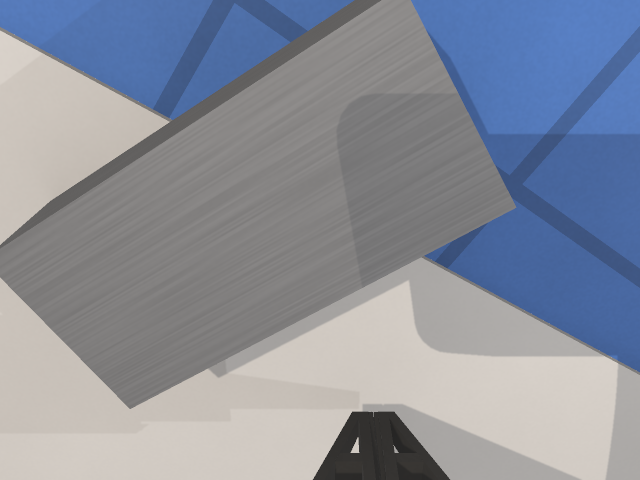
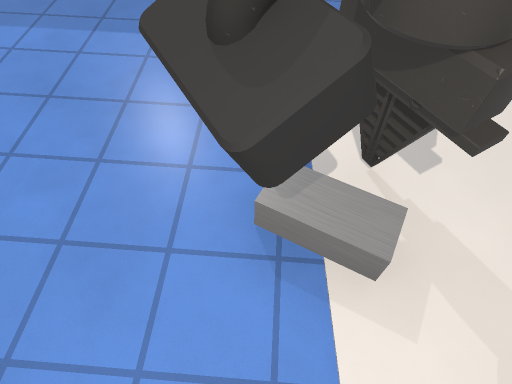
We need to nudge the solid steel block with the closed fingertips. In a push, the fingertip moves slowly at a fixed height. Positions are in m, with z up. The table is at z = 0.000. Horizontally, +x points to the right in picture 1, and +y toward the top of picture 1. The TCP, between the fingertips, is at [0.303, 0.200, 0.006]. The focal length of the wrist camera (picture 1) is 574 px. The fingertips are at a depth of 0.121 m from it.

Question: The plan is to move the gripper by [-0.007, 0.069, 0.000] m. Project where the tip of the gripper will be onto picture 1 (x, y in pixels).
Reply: [348, 89]

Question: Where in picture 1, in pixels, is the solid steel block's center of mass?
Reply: [252, 203]

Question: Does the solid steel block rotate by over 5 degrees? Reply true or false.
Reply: true
